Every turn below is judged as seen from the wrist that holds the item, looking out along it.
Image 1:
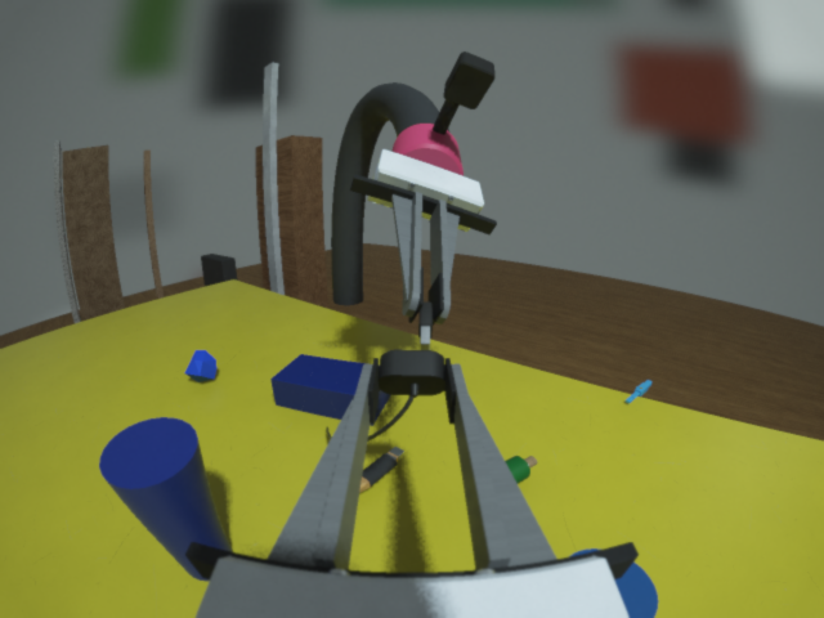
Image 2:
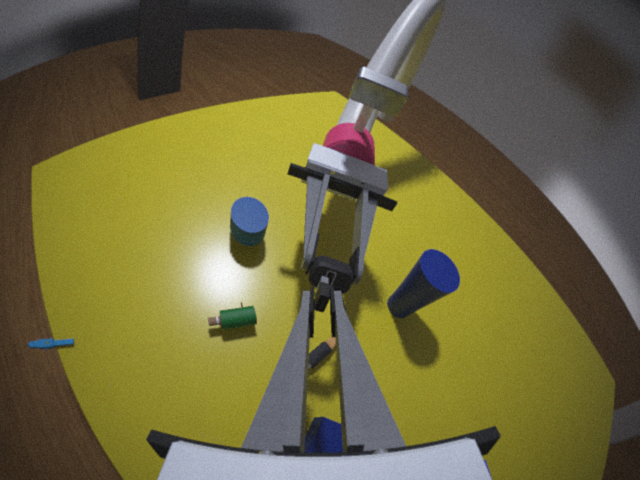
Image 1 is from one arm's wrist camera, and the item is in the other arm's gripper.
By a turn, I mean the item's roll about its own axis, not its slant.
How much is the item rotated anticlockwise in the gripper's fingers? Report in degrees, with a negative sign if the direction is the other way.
-20
